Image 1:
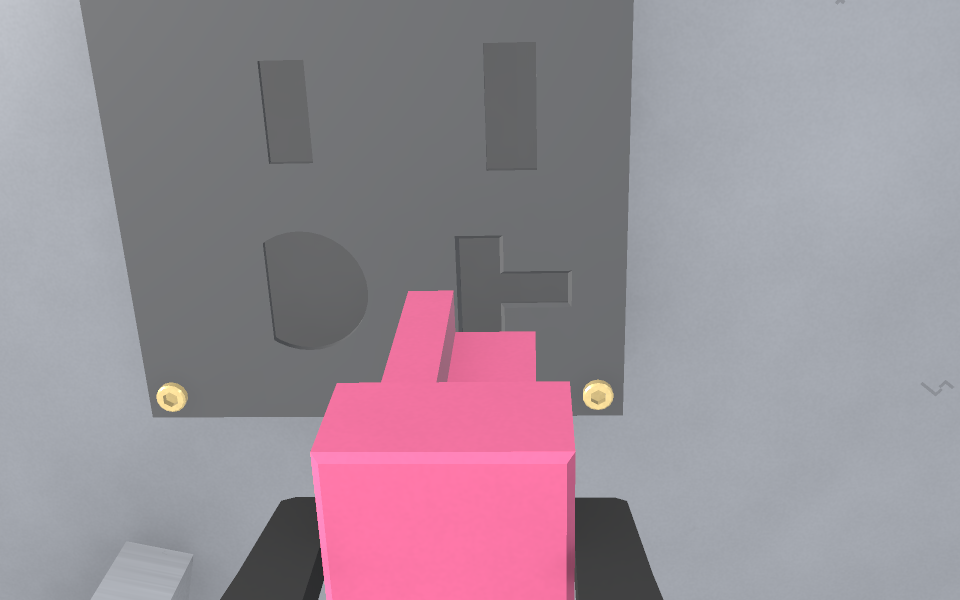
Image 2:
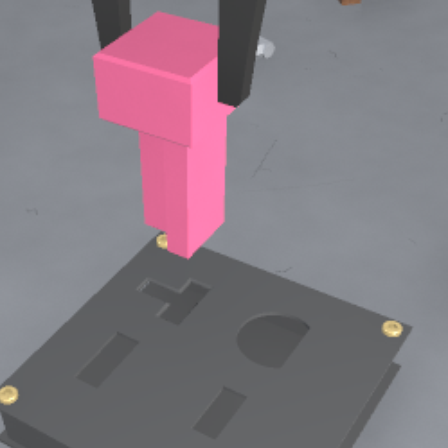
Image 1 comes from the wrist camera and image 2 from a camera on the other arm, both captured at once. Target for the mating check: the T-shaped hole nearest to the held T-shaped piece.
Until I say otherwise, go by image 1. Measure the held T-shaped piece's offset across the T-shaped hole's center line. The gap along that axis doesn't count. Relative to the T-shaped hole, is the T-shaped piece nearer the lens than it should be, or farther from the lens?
Nearer

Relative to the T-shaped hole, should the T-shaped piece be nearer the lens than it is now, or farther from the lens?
Farther

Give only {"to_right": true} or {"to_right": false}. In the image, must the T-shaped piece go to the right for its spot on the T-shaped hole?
{"to_right": true}

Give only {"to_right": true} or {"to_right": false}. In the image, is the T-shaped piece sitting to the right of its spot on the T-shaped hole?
{"to_right": false}

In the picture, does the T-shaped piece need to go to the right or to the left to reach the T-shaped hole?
It needs to go to the right.
